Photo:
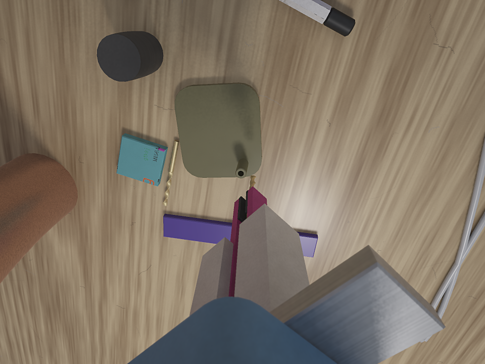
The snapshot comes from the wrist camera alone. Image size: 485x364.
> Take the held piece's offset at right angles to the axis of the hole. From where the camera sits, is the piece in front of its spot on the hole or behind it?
in front

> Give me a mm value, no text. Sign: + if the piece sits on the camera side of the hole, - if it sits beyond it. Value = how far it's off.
3

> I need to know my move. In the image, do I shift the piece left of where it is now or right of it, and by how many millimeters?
Left of it, 8 mm

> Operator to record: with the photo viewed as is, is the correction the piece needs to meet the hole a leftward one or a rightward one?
Leftward

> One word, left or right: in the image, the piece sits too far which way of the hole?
right
